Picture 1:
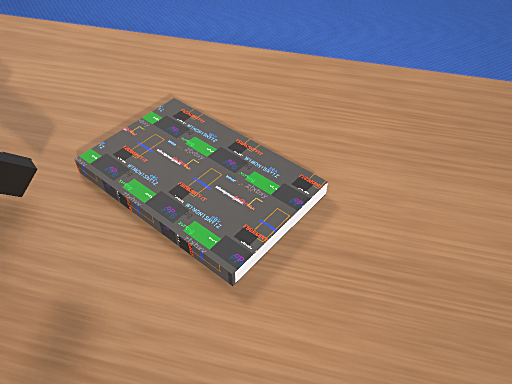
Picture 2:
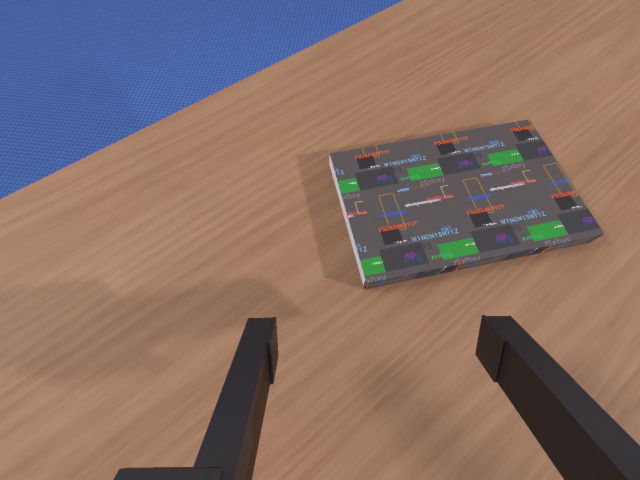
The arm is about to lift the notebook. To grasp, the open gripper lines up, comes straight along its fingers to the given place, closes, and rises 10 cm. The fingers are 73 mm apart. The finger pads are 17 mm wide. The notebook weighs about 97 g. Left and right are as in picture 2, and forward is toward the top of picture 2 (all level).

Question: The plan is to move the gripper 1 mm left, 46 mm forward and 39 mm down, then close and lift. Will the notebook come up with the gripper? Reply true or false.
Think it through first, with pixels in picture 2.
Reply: Open fingertips: (288, 261) and (426, 259)
Their height above the table: 5 mm
Way in: a finger hits the notebook at (431, 269).
Answer: false

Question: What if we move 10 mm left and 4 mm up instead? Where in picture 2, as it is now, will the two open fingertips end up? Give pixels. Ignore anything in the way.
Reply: (246, 334) and (453, 333)

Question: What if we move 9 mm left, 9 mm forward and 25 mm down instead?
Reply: (264, 325) and (428, 324)
